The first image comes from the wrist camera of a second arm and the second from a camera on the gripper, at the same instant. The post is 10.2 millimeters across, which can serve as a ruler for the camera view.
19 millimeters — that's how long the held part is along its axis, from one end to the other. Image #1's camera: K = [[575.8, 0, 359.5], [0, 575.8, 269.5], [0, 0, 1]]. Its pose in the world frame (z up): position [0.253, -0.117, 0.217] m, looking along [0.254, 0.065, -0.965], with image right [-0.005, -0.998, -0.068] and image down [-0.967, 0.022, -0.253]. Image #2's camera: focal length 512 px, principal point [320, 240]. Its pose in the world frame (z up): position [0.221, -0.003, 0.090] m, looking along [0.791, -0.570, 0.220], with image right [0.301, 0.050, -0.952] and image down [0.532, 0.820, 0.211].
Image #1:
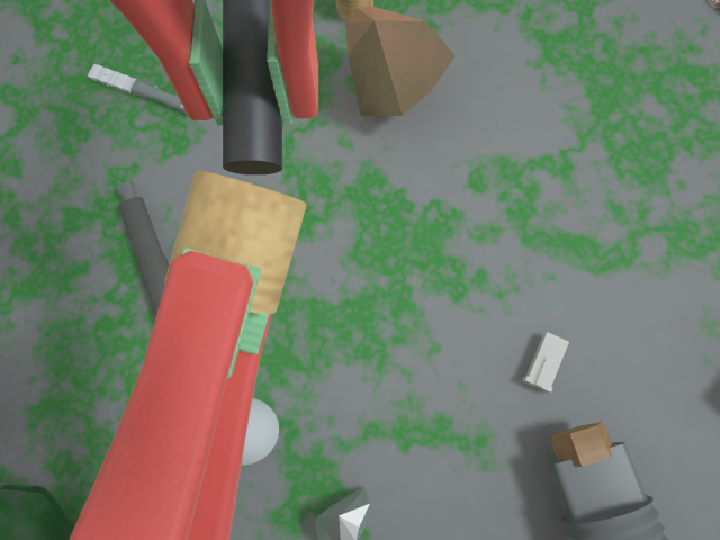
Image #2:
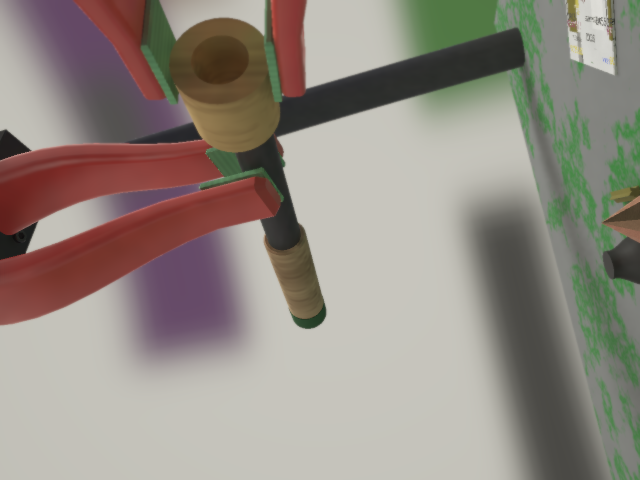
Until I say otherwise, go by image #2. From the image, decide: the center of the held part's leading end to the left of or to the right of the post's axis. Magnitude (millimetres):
left, 1.5 mm
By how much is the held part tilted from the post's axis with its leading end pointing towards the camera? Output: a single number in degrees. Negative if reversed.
-18.3
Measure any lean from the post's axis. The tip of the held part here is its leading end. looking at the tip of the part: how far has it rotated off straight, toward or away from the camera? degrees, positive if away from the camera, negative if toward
+18.3°
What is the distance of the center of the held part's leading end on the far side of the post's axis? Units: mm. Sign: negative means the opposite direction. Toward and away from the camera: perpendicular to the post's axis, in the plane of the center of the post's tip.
0.8
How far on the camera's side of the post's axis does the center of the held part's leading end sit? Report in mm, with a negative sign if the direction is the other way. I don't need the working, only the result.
-0.8
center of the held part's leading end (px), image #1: [252, 187]
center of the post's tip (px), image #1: [252, 168]
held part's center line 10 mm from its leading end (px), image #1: [236, 243]
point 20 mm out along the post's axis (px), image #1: [253, 282]
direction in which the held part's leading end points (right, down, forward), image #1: [0.28, -0.96, -0.03]
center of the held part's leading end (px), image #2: [237, 114]
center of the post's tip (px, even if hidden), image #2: [248, 126]
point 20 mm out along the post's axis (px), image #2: [224, 52]
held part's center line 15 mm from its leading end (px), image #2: [224, 73]
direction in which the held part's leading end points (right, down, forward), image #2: [0.02, 0.30, 0.95]
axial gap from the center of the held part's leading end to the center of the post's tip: 3.8 mm
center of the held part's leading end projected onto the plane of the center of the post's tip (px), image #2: [241, 126]
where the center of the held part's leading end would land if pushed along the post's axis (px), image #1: [252, 165]
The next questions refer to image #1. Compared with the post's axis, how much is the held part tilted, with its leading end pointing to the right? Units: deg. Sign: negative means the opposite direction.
15.6
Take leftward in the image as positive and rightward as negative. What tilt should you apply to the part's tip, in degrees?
15.6°
